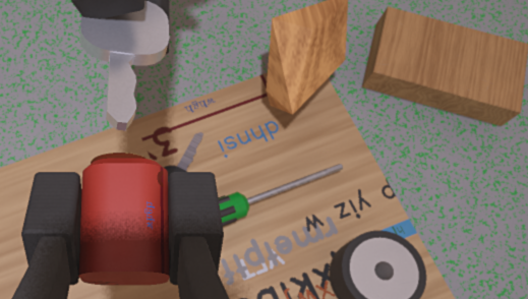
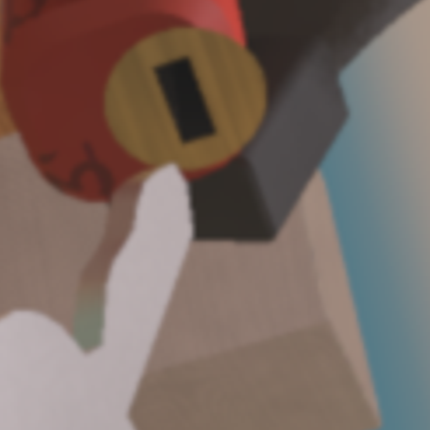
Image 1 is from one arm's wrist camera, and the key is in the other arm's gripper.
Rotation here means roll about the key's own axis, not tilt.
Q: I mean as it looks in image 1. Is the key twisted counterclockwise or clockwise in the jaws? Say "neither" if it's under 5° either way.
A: clockwise

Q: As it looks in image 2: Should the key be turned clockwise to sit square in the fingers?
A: yes

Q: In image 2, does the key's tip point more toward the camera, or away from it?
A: away
